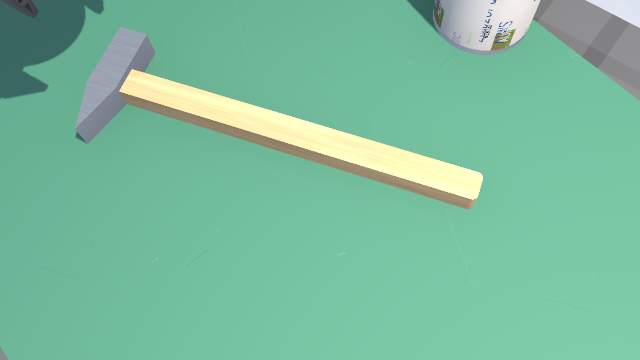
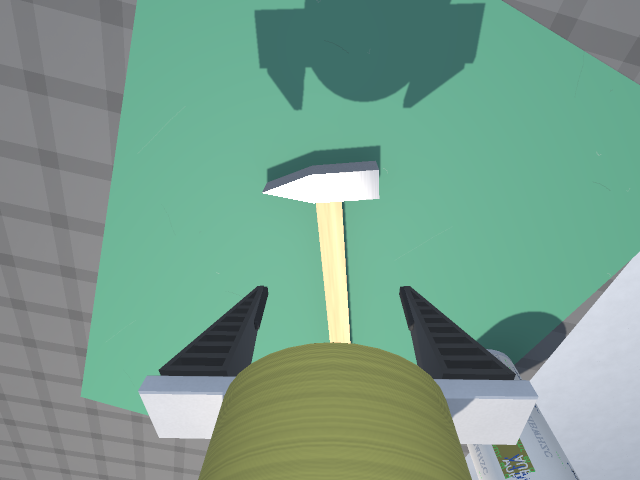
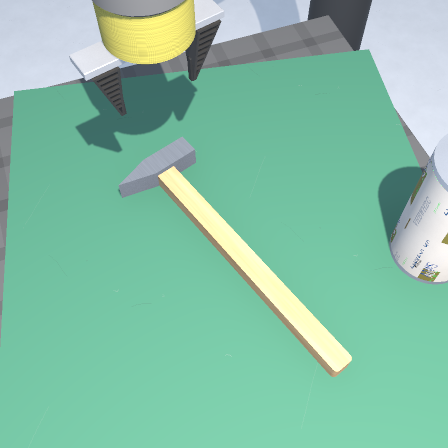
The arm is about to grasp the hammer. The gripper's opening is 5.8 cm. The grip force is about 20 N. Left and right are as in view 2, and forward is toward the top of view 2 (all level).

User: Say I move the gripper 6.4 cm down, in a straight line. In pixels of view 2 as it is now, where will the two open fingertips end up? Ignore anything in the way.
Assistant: (285, 224) and (380, 223)

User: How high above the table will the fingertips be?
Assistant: 4.7 cm

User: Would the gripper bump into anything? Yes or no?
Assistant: No
